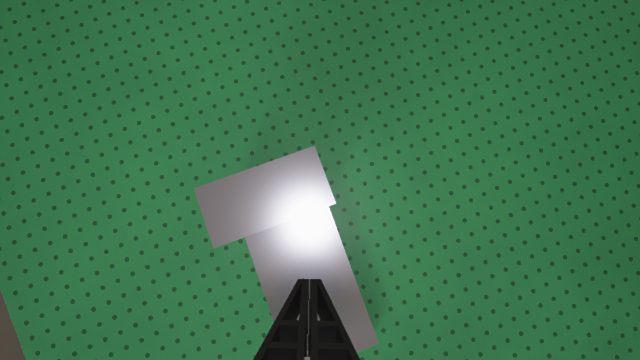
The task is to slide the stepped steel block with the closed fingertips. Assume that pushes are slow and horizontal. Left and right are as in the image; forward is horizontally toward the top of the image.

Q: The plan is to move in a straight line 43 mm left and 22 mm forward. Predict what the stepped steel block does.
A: It slides, and turns clockwise by about 10° (seen from above).
